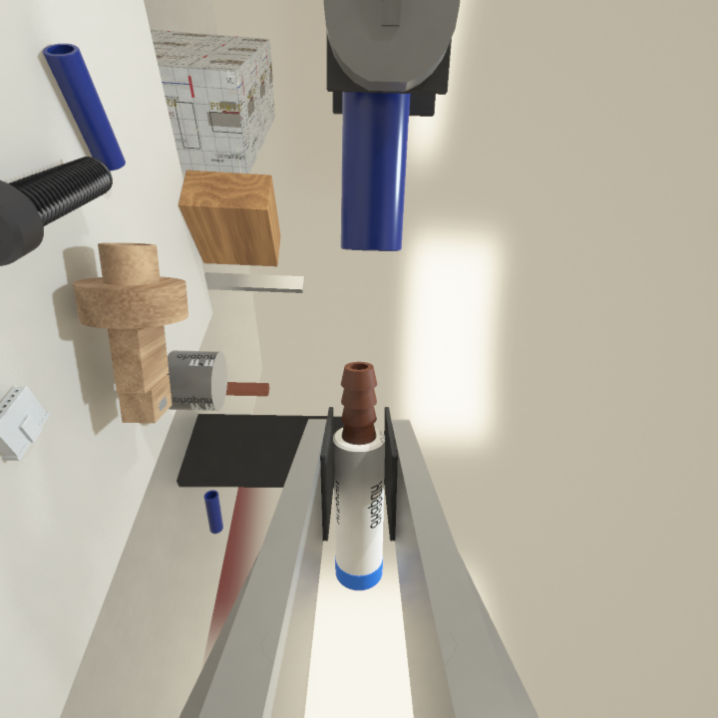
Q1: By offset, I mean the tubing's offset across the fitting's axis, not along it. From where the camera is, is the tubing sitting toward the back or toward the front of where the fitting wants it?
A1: front
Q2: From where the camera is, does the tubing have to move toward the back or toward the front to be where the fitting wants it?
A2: back
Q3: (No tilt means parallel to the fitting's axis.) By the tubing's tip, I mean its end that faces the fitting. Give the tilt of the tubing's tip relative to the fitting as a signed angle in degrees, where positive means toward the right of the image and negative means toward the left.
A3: -2°
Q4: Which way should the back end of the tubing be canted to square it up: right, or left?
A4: It should be canted left.
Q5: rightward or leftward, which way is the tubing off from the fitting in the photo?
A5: rightward
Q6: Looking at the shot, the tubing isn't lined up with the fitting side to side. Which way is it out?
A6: Right
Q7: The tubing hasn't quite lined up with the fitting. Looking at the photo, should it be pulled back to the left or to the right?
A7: It should be pulled back to the left.
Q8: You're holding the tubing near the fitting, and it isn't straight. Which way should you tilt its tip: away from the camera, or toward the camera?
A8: away
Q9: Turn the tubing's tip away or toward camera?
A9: away
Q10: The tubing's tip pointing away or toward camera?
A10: toward
